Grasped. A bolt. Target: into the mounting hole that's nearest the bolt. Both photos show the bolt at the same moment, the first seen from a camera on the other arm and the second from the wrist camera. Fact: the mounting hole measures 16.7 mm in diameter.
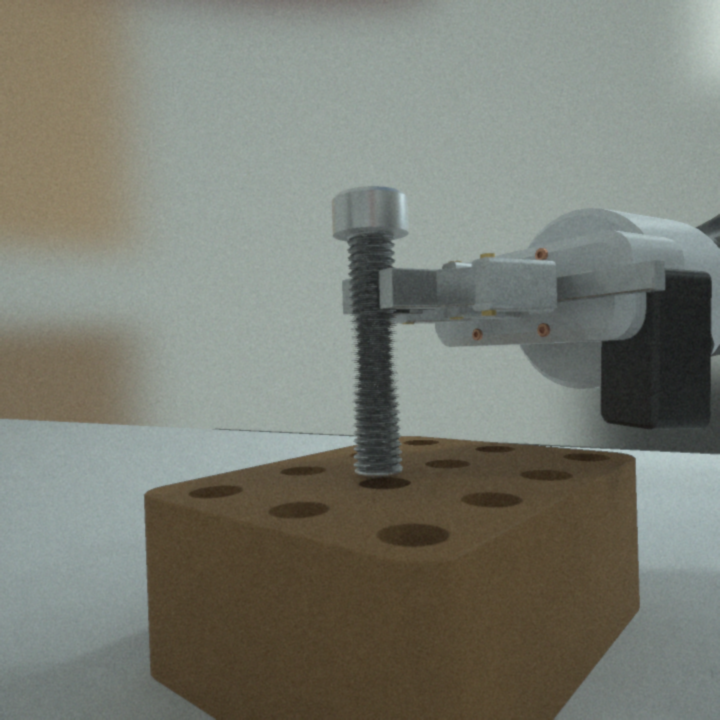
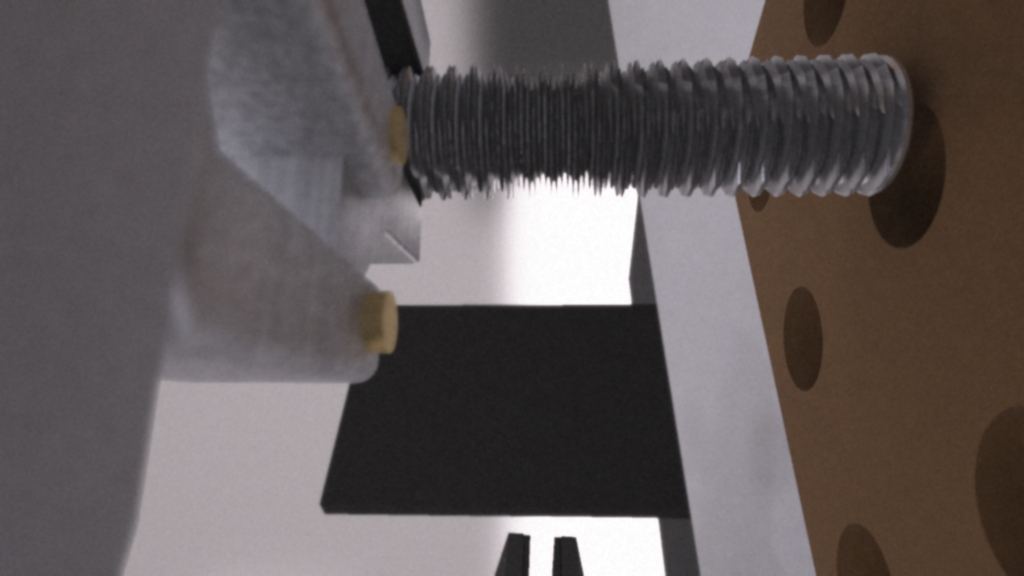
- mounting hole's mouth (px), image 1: [384, 483]
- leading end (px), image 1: [378, 472]
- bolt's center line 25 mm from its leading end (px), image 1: [375, 396]
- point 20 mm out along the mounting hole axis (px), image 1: [382, 420]
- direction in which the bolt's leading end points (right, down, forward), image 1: [0.03, 1.00, 0.01]
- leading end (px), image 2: [880, 126]
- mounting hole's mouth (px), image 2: [902, 175]
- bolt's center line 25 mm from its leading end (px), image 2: [658, 130]
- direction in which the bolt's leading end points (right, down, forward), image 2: [1.00, -0.01, -0.05]
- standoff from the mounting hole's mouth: 2.3 mm
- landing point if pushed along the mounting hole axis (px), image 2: [901, 125]
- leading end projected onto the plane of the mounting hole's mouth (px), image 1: [378, 479]
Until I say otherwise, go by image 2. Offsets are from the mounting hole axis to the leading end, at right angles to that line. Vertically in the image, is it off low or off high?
High
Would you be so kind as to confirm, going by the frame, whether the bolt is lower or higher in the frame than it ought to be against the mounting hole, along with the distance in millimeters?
Higher, 5.5 mm
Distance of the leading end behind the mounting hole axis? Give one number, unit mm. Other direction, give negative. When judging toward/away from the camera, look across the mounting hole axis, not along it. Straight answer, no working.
1.4
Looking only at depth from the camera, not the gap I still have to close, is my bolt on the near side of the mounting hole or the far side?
It's on the far side.
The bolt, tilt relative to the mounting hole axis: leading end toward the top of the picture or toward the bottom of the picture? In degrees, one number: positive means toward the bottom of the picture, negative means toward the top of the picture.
0
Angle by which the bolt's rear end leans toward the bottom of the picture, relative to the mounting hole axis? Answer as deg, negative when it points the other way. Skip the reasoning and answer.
0
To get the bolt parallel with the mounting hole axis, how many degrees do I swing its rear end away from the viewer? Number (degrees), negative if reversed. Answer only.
0
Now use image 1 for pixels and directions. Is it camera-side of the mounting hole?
No.
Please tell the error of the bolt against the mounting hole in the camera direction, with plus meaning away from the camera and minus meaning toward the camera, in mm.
+5.4 mm
